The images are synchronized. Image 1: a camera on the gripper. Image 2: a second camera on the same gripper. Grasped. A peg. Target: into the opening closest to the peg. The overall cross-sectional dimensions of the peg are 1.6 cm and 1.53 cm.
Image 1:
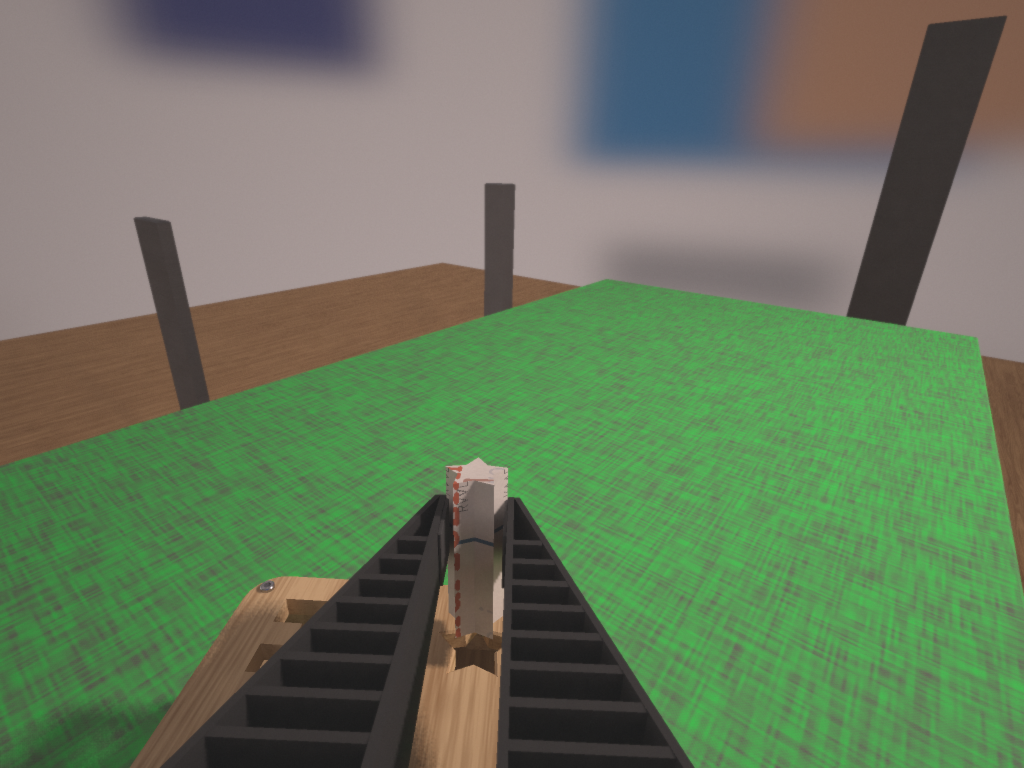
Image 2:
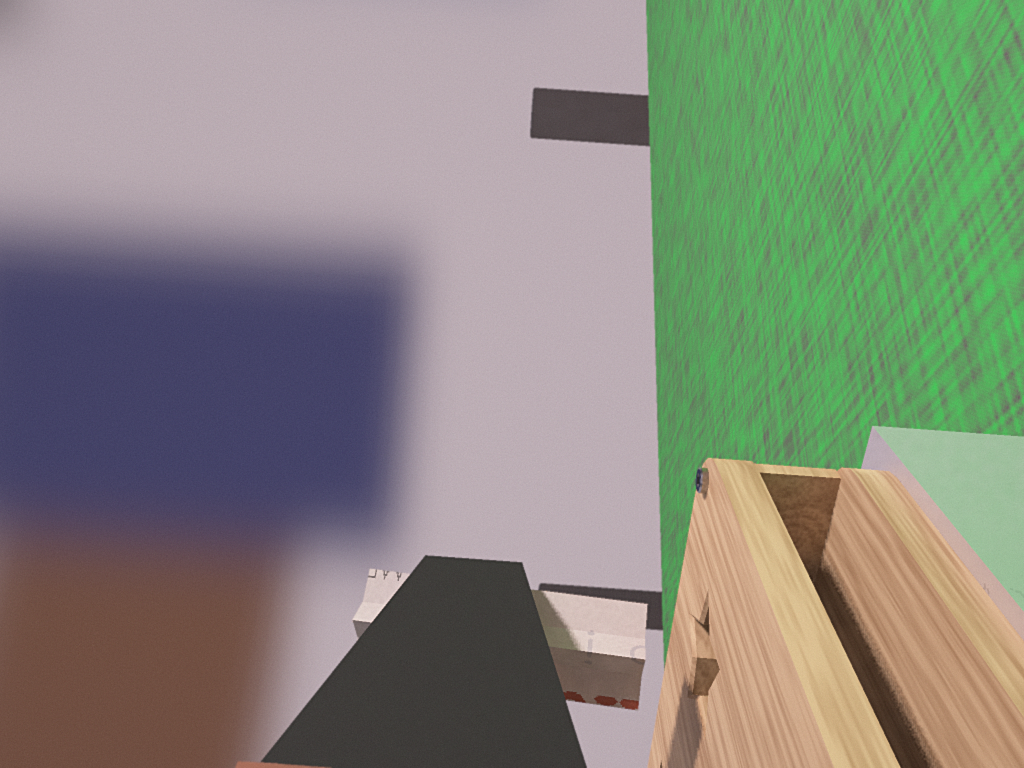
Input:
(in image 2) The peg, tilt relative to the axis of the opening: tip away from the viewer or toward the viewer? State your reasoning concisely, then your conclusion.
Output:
If it were straight, the peg would be seen about 81° from end-on
It's seen about 86° from end-on
Its tail end leans 86 - 81 = 5° away from the viewer, so its tip points toward the viewer
Final answer: Toward
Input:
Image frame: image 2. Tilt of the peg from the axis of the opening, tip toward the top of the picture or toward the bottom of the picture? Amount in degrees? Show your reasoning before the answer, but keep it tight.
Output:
Tip at (641, 655)
30 mm back along its center line: (456, 630)
If it were straight, that would be at (454, 641)
The difference has a component of 11.4 px toward the top of the picture
At about 6.46 px/mm, that's 11.4 / 6.46 = 1.8 mm
Its tail end leans asin(1.8 / 30) = 3° that way, so its tip points toward the bottom of the picture
Final answer: 3° down
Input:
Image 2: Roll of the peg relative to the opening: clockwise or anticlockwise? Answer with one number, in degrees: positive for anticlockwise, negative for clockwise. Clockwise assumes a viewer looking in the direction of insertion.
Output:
1
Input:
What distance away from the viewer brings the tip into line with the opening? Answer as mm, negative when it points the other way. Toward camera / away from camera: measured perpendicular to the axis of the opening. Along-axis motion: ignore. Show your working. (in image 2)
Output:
Image 2: tip at (641, 655), opening at (701, 660)
Image 1: tip at (476, 619), opening at (475, 644)
Let g be the gap along the axis, d the offset away from image 2's camera, and s the offset downward in image 2
s ≈ -0.2 mm
In image 2 it looks 9.3 mm out along the axis: 0.97 g + 0.22 d = 9.3
In image 1 it looks 0.2 mm across the axis (right is positive): -0.57 d - 0.82 s = 0.2
Solving: g = 9.6 mm, d = -0.1 mm
Final answer: 0.1
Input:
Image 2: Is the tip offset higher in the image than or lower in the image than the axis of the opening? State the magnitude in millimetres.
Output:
0.2 mm higher
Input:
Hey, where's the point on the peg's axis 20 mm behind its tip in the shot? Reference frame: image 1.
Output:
(476, 557)
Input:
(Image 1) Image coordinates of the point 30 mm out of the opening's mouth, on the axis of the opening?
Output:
(475, 561)
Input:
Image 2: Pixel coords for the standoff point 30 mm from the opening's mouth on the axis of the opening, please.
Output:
(513, 647)
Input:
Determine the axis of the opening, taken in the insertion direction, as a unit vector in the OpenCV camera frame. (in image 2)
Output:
[1.00, 0.07, -0.01]
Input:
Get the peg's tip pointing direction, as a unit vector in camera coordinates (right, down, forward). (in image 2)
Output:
[0.99, 0.10, -0.10]
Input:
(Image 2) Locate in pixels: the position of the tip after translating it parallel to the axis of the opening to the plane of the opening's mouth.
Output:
(701, 659)
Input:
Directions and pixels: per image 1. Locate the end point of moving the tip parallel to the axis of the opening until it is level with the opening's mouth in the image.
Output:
(476, 644)
